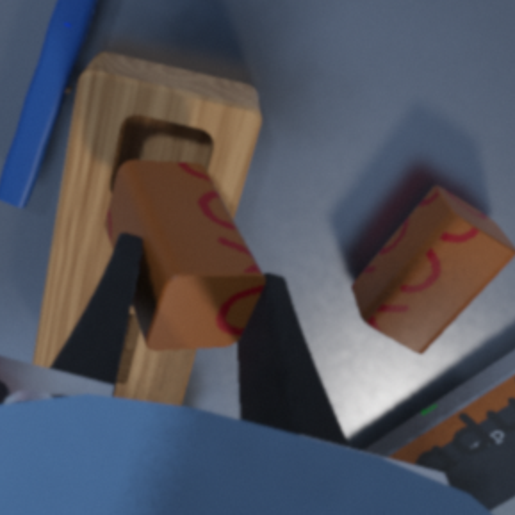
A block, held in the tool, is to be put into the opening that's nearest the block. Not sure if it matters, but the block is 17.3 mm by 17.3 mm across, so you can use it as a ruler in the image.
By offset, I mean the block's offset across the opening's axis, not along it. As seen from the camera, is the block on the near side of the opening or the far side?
far
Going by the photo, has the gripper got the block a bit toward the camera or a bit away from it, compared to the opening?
A bit away from the camera, 3.1 mm.
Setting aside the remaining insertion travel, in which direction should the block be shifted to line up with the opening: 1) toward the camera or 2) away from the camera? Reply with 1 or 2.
1
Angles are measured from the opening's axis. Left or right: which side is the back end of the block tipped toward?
Right
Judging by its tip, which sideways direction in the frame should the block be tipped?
Right
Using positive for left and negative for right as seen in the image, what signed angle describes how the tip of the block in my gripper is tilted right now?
23°
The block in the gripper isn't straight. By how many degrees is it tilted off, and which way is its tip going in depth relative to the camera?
12°, tip toward the camera
